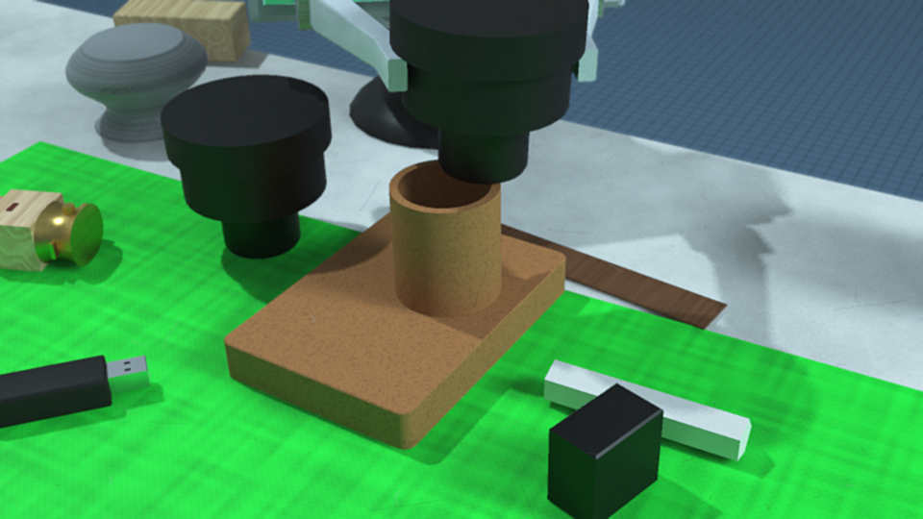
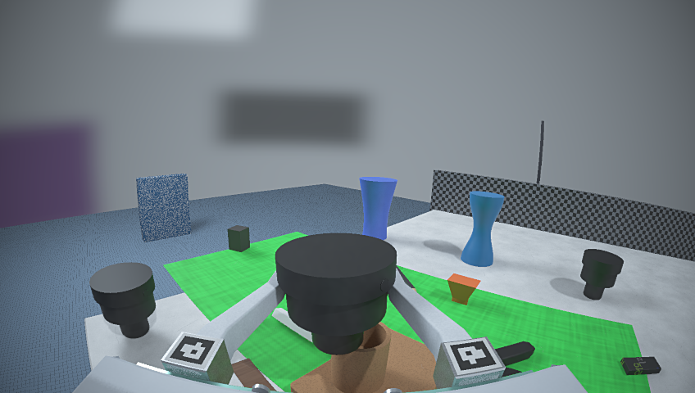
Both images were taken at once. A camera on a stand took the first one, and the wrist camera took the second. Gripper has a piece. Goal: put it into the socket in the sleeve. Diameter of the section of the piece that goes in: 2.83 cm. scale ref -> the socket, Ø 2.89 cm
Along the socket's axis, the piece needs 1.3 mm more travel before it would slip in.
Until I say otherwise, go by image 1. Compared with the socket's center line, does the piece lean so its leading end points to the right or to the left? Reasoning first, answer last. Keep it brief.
Leading end at [482, 163]
50 mm back along its center line: [488, 11]
If it were straight, that would be at [480, 11]
The difference has a component of 8.4 px to the right
At about 3.43 px/mm, that's 8.4 / 3.43 = 2.4 mm
Its rear end leans asin(2.4 / 50) = 3° that way, so its leading end points to the left
Final answer: Left
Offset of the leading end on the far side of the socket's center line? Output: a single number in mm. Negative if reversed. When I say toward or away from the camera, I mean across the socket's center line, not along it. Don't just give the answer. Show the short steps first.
Image 1: leading end at [482, 163], socket at [444, 185]
Image 2: leading end at [337, 339], socket at [361, 333]
Let g be the gap along the axis, d the offset away from image 1's camera, and s the offset to the right in image 1
s ≈ 12.0 mm
In image 1 it looks 6.2 mm out along the axis: 0.88 g + 0.48 d - 0.01 s = 6.2
In image 2 it looks -4.9 mm out along the axis: 0.79 g - 0.61 d + 0.04 s = -4.9
Solving: g = 1.4 mm, d = 10.6 mm
Final answer: 10.6
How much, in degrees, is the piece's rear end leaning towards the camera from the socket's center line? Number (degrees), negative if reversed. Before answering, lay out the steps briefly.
Leading end at [482, 163]
50 mm back along its center line: [488, 11]
If it were straight, that would be at [480, 11]
The difference has a component of 0.1 px further from the camera
At about 1.24 px/mm, that's 0.1 / 1.24 = 0.1 mm
Its rear end leans asin(0.1 / 50) = 0° that way
Final answer: 0
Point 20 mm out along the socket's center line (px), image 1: [442, 126]
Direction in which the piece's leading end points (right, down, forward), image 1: [-0.03, 0.84, 0.54]
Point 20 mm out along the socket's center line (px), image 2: [364, 304]
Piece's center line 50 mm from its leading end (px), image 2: [336, 257]
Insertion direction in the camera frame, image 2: [-0.04, 0.98, 0.19]
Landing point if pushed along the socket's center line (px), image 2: [337, 341]
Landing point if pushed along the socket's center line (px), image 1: [482, 167]
